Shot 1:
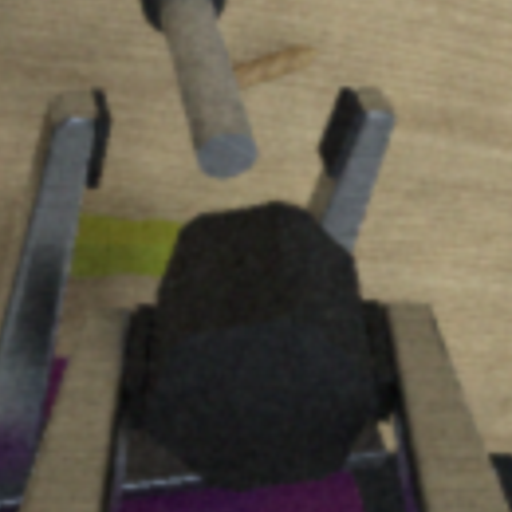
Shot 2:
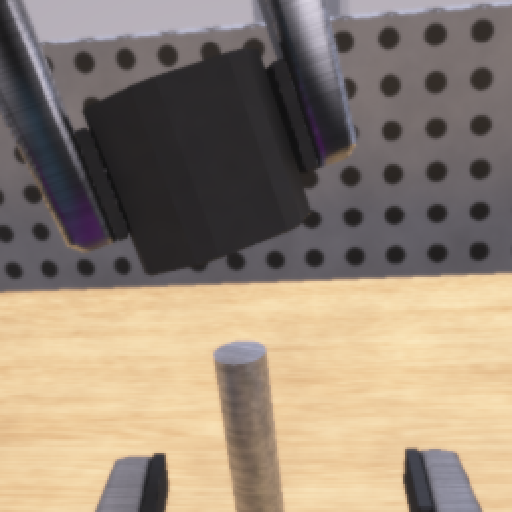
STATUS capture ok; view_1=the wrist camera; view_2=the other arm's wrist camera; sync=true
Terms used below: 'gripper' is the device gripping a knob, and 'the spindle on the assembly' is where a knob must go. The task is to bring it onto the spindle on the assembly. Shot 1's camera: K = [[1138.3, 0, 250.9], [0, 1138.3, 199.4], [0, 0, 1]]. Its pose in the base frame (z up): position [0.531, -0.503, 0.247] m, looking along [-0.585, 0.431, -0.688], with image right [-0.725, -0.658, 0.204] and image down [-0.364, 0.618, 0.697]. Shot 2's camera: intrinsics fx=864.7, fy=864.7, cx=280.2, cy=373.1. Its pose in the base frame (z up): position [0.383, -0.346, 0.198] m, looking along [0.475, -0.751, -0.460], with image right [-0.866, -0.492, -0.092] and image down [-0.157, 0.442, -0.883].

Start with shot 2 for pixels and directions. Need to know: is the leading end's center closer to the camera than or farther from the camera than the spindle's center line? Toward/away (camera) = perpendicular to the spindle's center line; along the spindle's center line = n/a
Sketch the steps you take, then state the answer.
Shot 2: leading end at (230, 244), spindle at (239, 352)
Shot 1: leading end at (257, 282), spindle at (227, 156)
Let g be the gap along the axis, d the offset away from shot 2's camera, and s the offset to the right in shot 2
s ≈ 0.5 mm
In shot 2 it looks 14.6 mm out along the axis: 0.9 g + 0.43 d = 14.6
In shot 1 it looks 15.5 mm out along the axis: 0.7 g - 0.68 d + 0.22 s = 15.5
Solving: g = 18.1 mm, d = -4.0 mm
Answer: Closer

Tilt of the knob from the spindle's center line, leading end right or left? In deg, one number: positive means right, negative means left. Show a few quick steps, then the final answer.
Leading end at (230, 244)
20 mm back along its center line: (177, 97)
If it were straight, that would be at (211, 91)
The difference has a component of 34.5 px left
At about 7.89 px/mm, that's 34.5 / 7.89 = 4.4 mm
Its tail end leans asin(4.4 / 20) = 13° that way, so its leading end points right
Answer: 13

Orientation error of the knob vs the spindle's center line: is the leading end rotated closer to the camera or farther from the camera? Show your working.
If it were straight, the knob would be seen about 71° from end-on
It's seen about 84° from end-on
Its tail end leans 84 - 71 = 13° farther from the camera, so its leading end points closer to the camera
Answer: Closer
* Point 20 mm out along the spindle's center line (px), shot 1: (260, 271)
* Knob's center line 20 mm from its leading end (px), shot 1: (259, 395)
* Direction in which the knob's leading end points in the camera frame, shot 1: [-0.01, -0.53, 0.85]
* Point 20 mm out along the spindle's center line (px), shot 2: (223, 222)
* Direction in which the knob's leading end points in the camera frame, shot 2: [0.32, 0.91, 0.26]
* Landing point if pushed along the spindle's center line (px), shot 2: (245, 363)
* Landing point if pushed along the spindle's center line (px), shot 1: (228, 178)
